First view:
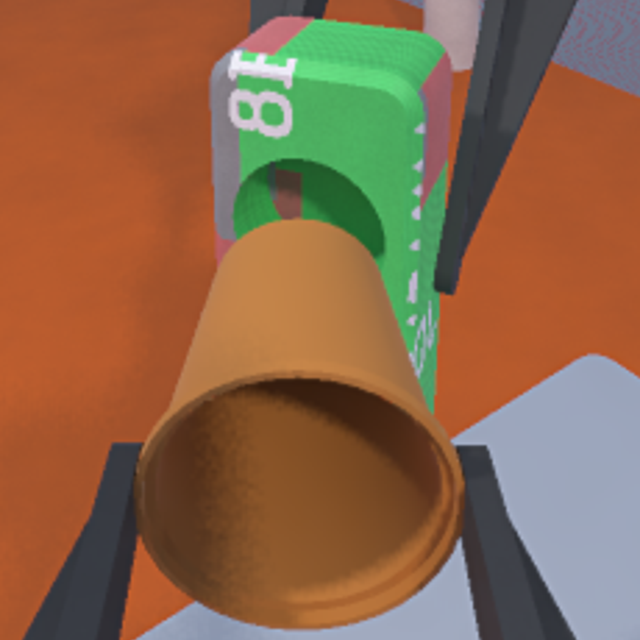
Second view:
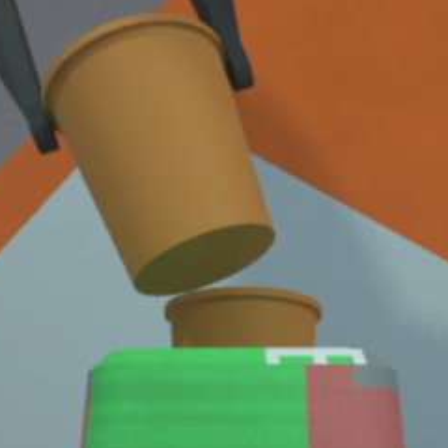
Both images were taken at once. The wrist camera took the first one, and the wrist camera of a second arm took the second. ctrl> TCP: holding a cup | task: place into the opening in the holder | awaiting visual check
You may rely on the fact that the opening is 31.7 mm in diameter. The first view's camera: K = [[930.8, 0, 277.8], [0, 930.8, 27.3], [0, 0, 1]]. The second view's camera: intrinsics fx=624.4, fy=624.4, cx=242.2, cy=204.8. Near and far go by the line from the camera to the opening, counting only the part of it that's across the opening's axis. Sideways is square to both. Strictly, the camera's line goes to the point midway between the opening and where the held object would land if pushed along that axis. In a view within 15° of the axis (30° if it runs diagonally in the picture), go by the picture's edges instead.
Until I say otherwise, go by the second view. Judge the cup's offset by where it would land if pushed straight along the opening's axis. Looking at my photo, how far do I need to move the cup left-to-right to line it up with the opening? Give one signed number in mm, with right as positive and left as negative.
+7 mm
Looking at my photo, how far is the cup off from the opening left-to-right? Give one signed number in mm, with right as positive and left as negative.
-7 mm
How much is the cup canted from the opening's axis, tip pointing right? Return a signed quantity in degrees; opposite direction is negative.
21
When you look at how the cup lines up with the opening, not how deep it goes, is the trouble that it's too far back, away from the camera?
No
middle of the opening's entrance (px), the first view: [306, 233]
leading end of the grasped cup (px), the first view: [298, 293]
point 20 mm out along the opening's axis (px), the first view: [266, 290]
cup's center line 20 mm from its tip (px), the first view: [298, 373]
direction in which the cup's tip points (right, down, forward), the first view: [0.02, -0.32, 0.95]
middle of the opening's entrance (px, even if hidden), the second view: [243, 388]
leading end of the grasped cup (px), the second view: [206, 262]
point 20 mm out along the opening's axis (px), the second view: [243, 281]
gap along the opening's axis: 23 mm
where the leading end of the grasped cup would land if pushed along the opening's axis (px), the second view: [202, 385]
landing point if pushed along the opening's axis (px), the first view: [341, 226]
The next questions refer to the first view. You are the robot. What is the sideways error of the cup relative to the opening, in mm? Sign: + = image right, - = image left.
+5 mm
